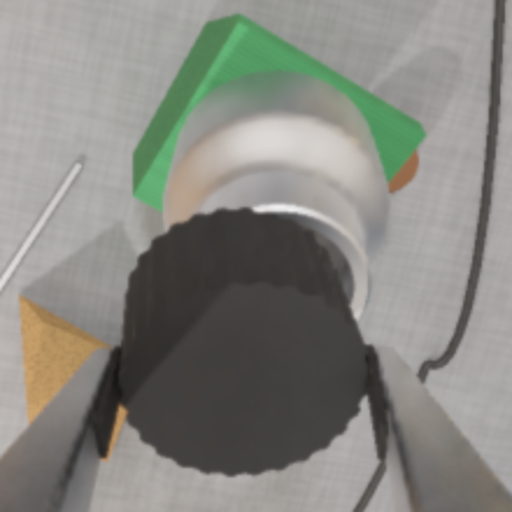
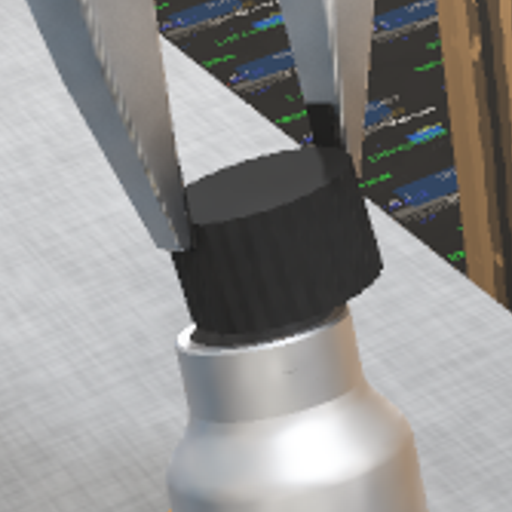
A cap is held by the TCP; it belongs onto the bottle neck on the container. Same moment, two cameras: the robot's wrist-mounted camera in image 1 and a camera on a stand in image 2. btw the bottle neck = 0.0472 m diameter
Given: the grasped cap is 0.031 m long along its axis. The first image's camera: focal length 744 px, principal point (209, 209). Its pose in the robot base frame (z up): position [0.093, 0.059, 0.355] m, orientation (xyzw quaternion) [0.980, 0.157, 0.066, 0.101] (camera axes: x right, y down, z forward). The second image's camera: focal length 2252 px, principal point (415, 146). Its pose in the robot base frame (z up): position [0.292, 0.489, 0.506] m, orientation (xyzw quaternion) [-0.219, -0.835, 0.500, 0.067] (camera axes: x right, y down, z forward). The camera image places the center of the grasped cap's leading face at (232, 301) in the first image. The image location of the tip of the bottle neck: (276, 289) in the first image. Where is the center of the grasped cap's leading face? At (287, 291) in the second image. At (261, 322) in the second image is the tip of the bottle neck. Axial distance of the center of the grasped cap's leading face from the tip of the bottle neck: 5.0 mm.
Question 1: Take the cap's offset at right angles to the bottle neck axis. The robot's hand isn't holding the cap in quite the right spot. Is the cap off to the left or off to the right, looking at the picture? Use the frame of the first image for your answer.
It's off to the left.
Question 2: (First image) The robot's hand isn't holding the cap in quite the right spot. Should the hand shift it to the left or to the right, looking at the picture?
It should shift it to the right.
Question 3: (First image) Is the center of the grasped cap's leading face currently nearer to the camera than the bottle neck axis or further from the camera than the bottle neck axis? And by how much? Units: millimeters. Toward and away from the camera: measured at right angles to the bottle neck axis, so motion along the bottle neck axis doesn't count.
0.6 mm further
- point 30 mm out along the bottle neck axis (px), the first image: (278, 369)
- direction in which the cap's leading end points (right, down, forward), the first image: [-0.06, -0.47, 0.88]
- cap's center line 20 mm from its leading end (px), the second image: (266, 222)
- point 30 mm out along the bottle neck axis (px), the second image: (239, 212)
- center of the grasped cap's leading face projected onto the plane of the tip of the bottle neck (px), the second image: (291, 309)
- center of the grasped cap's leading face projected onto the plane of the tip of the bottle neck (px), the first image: (233, 289)
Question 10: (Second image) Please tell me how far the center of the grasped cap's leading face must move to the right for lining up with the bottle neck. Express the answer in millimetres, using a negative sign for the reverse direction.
-8.4
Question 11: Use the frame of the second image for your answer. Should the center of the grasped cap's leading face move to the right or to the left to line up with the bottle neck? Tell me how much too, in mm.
8.4 mm left
